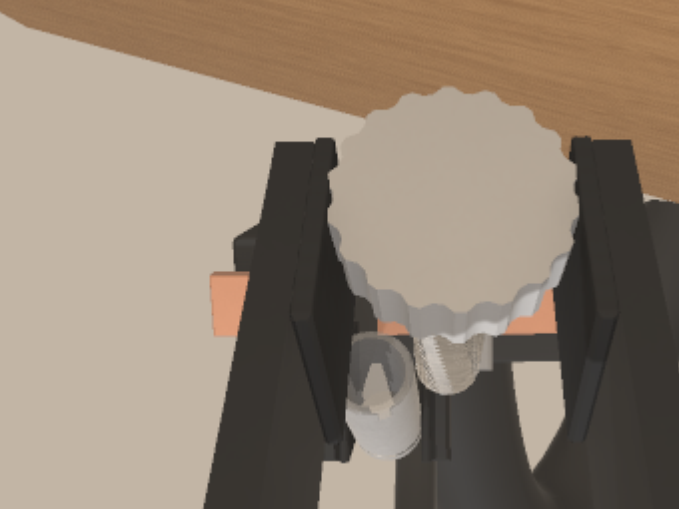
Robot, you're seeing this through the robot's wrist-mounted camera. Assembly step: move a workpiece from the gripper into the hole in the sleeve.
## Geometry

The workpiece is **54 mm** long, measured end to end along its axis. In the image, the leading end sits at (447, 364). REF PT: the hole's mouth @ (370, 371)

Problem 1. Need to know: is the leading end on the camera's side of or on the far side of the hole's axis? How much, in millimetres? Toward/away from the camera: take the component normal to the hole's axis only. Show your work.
Leading end at (447, 364), hole at (370, 371)
Gap along the axis ≈ 5.2 mm
Pushed straight in, it lands at (448, 374)
Its miss has a component of 17.8 px towards the camera
Scale that way ≈ 5.97 px/mm
Offset = 17.8 / 5.97 = 3.0 mm
So: 3.0 mm to the camera's side
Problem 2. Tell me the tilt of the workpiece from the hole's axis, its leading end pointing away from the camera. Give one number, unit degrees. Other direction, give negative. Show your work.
Leading end at (447, 364)
50 mm back along its center line: (453, 211)
If it were straight, that would be at (442, 210)
The difference has a component of 3.1 px towards the camera
At about 9.09 px/mm, that's 3.1 / 9.09 = 0.3 mm
Its tail end leans asin(0.3 / 50) = 0° that way
So: 0
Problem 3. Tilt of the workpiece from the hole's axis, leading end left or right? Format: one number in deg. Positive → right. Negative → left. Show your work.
Leading end at (447, 364)
50 mm back along its center line: (453, 211)
If it were straight, that would be at (442, 210)
The difference has a component of 10.7 px right
At about 10.21 px/mm, that's 10.7 / 10.21 = 1.0 mm
Its tail end leans asin(1.0 / 50) = 1° that way, so its leading end points left
So: -1
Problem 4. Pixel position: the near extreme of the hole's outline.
(375, 405)
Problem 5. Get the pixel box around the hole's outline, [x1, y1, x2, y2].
[334, 338, 405, 406]
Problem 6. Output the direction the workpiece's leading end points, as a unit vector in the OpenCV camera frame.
[-0.02, 0.40, 0.92]
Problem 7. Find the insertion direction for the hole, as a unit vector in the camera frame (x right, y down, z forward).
[0.00, 0.40, 0.92]
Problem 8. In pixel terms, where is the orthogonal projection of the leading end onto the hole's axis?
(366, 361)
